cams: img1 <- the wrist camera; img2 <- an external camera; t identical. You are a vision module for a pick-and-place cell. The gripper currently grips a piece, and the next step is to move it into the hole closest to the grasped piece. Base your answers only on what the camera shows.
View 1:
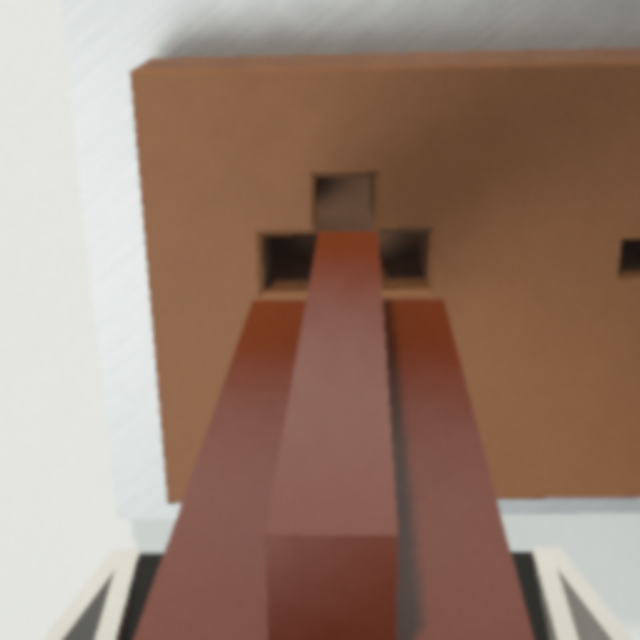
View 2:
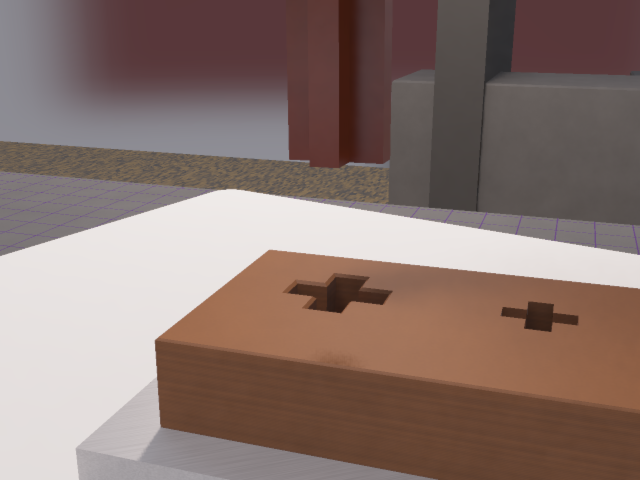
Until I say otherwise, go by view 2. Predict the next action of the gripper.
It's lined up and straight, so slide it straight in.
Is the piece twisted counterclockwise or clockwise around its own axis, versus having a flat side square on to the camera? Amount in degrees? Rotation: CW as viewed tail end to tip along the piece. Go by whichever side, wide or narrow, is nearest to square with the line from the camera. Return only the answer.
17 deg clockwise
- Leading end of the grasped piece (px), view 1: (348, 328)
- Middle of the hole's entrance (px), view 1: (345, 263)
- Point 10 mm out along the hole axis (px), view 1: (346, 276)
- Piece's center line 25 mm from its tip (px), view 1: (346, 375)
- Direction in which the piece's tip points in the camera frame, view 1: [0.04, -0.43, 0.90]
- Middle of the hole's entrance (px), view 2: (337, 291)
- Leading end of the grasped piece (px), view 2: (339, 159)
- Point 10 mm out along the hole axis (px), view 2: (338, 262)
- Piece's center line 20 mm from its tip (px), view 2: (339, 93)
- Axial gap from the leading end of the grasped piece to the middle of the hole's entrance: 43 mm
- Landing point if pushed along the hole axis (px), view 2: (338, 291)
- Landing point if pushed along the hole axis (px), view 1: (345, 261)
